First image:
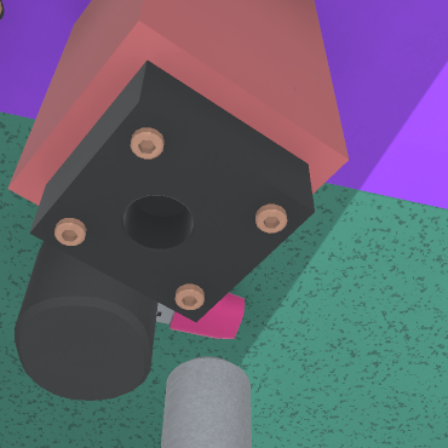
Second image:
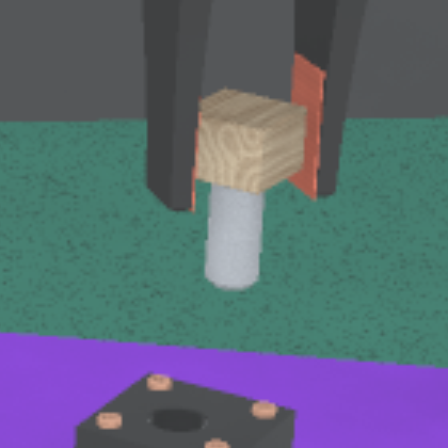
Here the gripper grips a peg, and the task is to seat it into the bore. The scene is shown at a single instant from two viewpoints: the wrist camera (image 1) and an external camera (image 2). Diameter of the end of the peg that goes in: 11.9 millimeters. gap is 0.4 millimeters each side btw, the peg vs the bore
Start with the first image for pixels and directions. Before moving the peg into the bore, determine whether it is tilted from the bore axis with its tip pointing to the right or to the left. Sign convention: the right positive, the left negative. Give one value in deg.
0
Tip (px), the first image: (208, 377)
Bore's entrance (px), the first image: (158, 224)
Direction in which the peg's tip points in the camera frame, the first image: [0.02, -0.51, 0.86]
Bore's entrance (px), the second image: (177, 419)
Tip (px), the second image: (231, 282)
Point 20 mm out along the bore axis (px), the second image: (183, 335)
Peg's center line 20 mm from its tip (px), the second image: (237, 197)
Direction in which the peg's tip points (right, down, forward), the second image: [-0.07, 0.97, 0.23]
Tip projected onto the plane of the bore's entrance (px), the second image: (221, 418)
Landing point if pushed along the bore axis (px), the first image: (213, 225)
